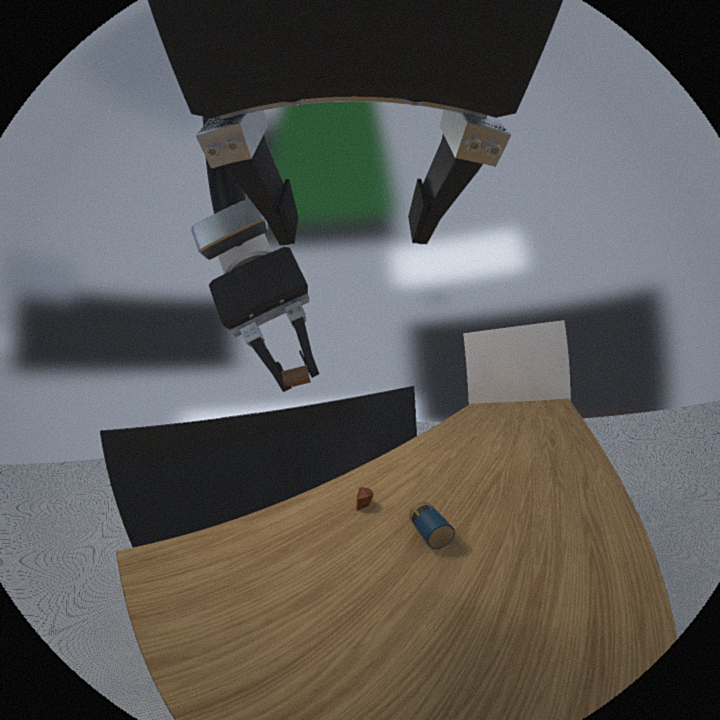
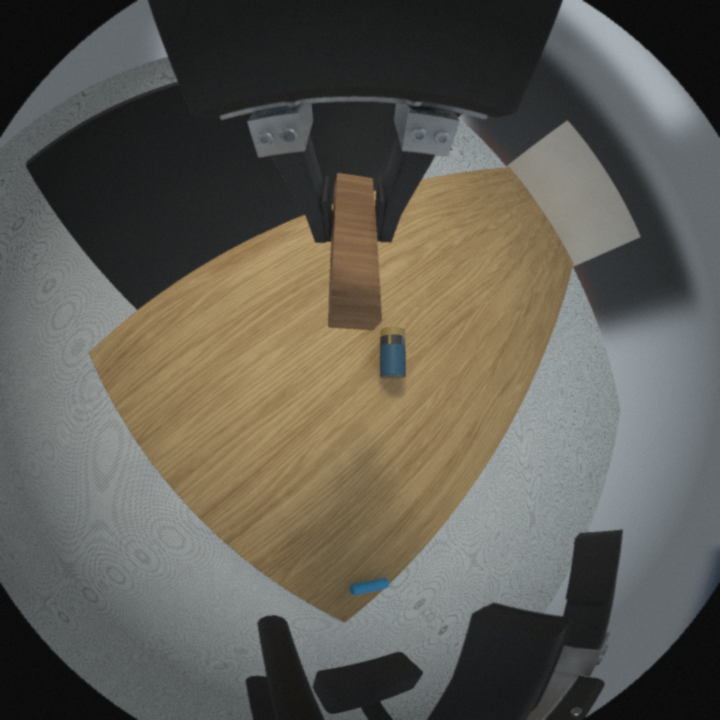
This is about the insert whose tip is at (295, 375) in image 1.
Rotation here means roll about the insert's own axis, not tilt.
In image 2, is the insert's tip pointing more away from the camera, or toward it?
Toward
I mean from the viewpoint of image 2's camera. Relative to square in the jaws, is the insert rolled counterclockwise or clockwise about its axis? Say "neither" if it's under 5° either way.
Clockwise
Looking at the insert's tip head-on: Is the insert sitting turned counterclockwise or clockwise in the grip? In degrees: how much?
Clockwise, 12°
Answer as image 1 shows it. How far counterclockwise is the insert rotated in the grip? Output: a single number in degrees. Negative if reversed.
-12
